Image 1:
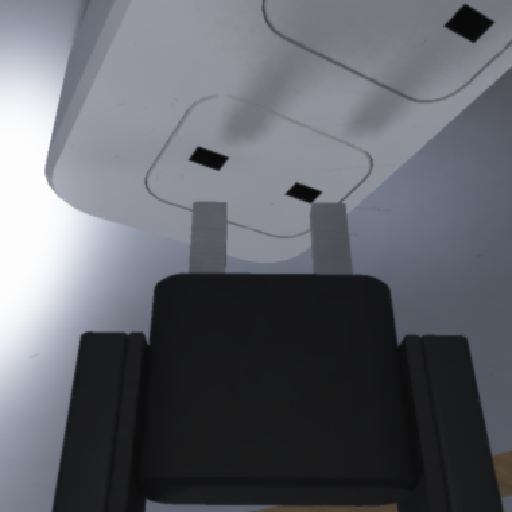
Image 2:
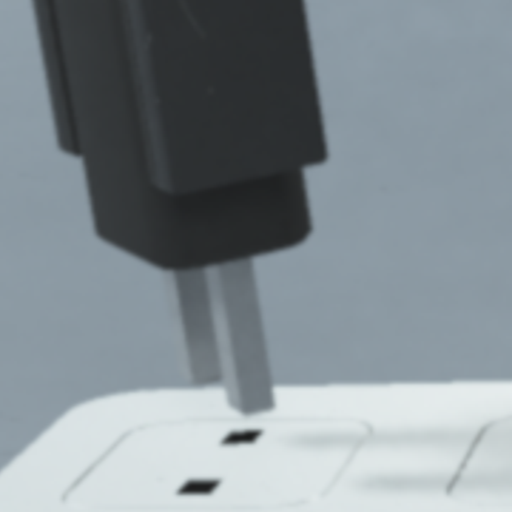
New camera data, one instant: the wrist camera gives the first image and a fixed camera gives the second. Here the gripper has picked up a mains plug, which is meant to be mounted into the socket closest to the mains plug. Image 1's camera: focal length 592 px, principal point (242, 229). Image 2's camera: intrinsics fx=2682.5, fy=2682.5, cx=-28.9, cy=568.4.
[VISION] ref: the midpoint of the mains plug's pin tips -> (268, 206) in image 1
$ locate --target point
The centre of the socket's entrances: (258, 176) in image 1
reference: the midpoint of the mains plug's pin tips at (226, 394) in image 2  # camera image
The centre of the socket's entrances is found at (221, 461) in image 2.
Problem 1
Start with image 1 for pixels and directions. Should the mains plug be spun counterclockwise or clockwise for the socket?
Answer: Clockwise
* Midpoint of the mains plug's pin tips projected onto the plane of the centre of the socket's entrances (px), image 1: (266, 173)
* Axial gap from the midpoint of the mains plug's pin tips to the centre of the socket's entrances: 9 mm
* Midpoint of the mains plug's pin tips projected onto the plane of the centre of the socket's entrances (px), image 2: (231, 463)
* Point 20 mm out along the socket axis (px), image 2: (208, 298)
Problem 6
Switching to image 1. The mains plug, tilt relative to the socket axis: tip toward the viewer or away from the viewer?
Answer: Toward
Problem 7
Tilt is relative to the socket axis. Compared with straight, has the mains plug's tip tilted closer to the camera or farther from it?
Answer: Closer to the camera.
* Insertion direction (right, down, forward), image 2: [0.10, 0.95, 0.29]
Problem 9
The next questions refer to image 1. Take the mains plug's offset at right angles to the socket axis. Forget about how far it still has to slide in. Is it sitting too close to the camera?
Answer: Yes
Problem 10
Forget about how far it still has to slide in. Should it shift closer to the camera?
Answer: No
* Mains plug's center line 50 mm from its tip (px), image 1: (274, 493)
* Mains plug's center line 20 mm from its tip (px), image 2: (199, 229)
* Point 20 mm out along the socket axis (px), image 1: (264, 260)
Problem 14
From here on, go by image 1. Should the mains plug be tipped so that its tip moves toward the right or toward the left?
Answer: Its tip should move toward the left.
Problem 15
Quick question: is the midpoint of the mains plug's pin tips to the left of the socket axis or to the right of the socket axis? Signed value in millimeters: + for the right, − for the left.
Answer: 2
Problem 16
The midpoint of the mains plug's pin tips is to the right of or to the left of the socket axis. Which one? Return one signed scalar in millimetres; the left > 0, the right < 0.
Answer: -2
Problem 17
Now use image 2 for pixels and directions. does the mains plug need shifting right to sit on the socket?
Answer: no
